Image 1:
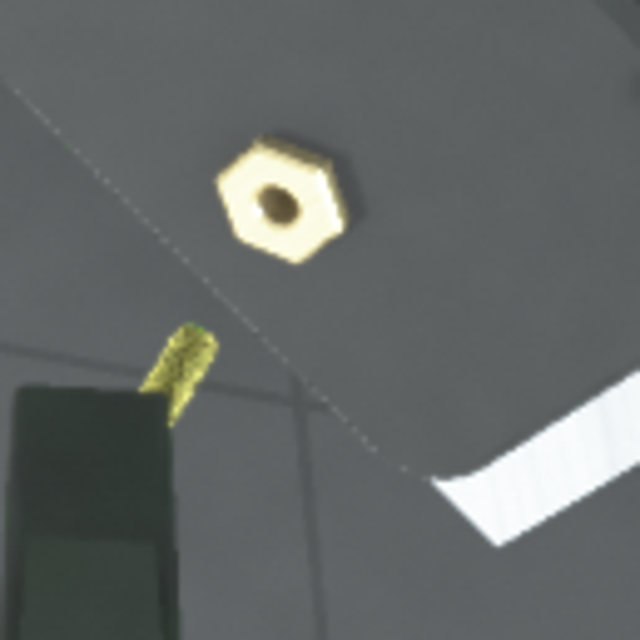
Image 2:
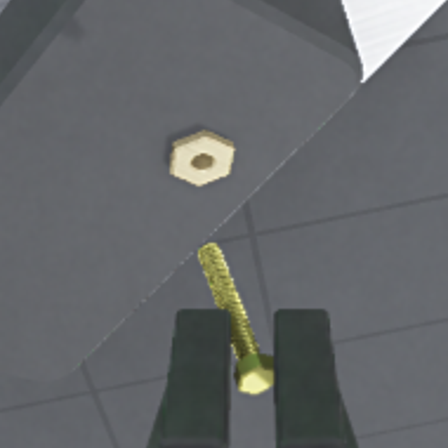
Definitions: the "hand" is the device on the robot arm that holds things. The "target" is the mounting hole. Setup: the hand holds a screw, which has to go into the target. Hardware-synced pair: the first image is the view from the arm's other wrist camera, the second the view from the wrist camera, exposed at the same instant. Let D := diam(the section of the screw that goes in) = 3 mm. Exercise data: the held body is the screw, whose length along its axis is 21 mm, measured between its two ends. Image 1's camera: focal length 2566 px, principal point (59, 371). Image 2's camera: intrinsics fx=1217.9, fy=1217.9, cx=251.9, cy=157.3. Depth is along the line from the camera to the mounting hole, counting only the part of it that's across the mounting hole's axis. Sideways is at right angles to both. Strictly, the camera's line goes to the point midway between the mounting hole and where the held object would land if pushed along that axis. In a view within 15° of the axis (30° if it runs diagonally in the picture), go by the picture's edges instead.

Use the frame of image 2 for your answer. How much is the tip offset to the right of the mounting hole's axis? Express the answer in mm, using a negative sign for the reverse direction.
-1.2
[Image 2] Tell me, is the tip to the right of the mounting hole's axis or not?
no
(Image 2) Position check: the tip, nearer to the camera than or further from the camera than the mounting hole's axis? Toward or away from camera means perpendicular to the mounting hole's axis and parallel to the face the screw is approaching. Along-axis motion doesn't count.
nearer
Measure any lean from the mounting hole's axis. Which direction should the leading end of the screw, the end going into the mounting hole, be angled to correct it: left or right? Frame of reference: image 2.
right
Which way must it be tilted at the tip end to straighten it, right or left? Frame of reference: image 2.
right
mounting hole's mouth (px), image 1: (276, 207)
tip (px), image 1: (197, 340)
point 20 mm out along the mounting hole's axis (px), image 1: (155, 364)
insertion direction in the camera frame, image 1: [0.45, -0.56, 0.69]
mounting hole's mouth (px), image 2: (202, 163)
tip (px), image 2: (208, 250)
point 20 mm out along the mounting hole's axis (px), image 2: (221, 270)
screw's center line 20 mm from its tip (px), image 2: (255, 371)
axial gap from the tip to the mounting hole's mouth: 18.1 mm
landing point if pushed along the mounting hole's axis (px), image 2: (192, 154)
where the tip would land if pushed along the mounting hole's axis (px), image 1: (304, 198)
